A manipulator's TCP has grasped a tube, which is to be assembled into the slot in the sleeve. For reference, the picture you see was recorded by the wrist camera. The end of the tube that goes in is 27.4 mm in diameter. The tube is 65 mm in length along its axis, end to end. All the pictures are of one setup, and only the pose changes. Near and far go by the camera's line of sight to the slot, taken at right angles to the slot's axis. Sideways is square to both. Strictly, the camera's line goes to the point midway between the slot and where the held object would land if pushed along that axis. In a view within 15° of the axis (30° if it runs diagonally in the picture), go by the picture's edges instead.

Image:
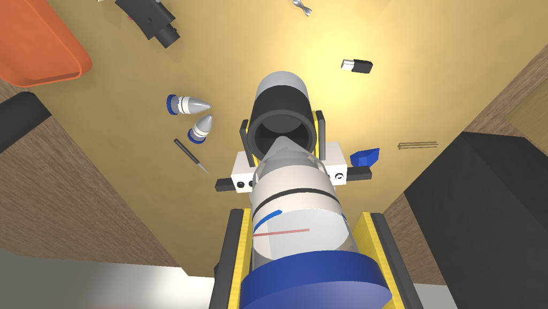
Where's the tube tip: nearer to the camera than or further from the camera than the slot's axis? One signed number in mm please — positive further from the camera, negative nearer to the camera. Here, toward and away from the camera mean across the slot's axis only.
-7.0
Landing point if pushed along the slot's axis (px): (282, 130)

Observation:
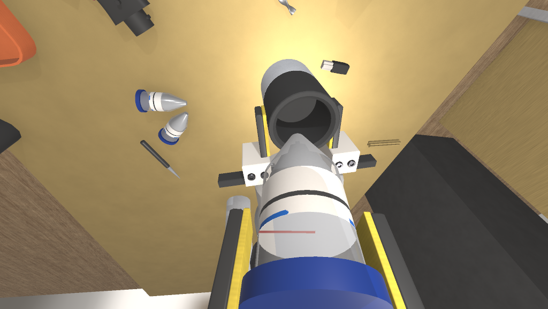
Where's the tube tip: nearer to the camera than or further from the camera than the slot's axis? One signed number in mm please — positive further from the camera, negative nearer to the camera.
-2.8
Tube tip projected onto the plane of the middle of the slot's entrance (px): (292, 126)

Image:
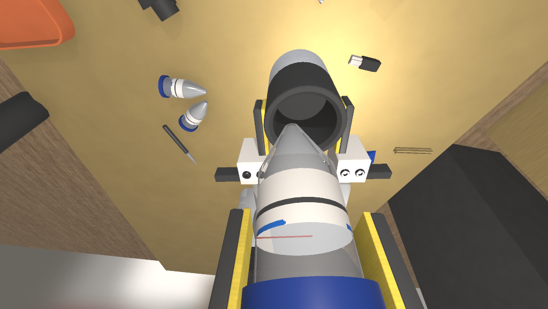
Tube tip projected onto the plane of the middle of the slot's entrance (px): (291, 126)

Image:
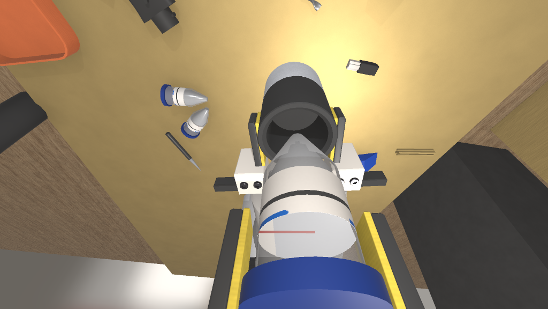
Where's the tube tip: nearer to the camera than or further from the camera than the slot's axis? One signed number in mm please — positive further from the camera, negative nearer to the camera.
0.0
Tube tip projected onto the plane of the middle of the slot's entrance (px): (297, 139)

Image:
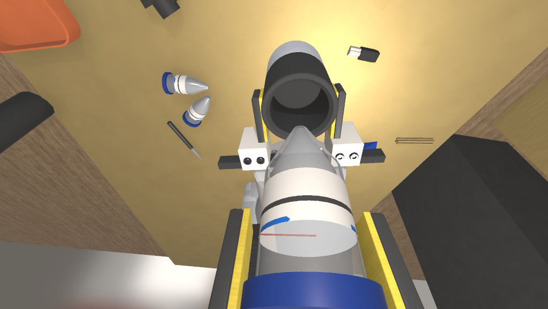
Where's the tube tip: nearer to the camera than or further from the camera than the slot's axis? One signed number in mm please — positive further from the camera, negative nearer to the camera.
+2.6
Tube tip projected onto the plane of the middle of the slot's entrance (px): (298, 116)

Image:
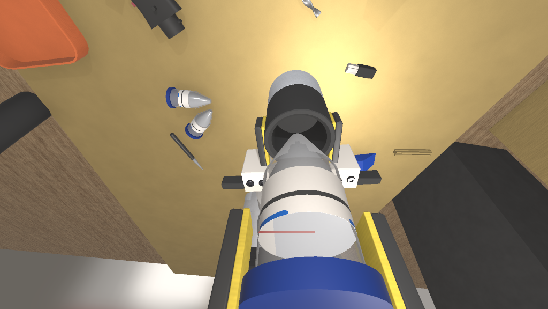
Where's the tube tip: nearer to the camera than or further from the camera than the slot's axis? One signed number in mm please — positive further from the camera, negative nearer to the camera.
-7.7
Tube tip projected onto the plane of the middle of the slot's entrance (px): (296, 129)

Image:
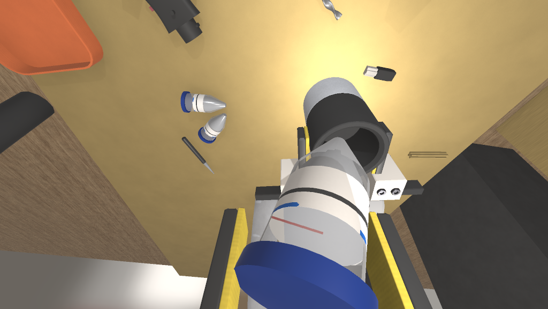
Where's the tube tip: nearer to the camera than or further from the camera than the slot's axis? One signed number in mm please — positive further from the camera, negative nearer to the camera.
-11.7
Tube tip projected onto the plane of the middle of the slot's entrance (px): (336, 138)

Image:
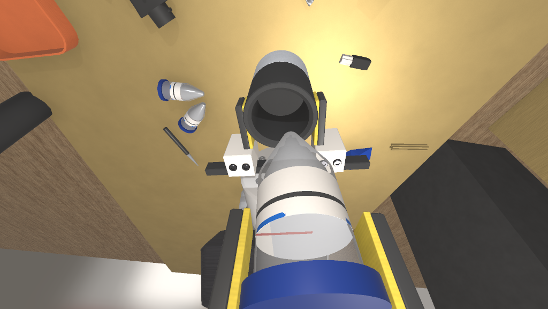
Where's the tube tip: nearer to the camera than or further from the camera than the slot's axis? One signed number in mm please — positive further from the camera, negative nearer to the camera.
+2.9
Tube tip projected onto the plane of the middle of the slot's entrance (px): (289, 124)
